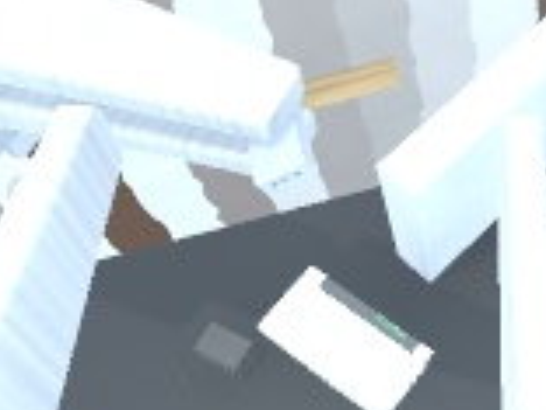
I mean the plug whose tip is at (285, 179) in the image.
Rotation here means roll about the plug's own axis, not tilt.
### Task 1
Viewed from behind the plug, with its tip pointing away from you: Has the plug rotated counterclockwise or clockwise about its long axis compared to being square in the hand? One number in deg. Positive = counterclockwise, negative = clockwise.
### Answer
-18
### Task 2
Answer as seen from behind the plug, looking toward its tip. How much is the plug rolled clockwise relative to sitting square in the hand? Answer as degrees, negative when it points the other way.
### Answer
18
